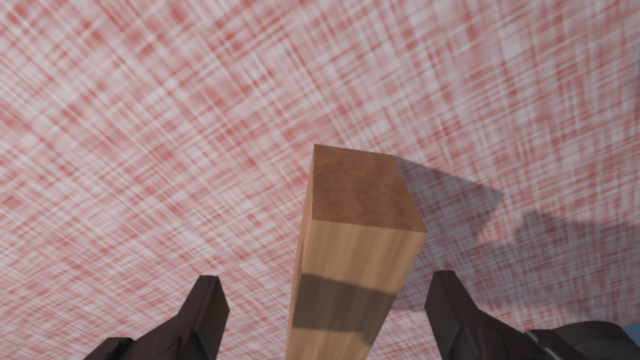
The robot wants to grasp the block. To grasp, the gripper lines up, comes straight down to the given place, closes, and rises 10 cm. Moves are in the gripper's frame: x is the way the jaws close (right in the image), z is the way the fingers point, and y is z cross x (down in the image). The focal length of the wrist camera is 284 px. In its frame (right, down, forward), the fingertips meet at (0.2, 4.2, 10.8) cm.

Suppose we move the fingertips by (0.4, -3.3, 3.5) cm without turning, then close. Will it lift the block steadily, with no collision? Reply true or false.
false
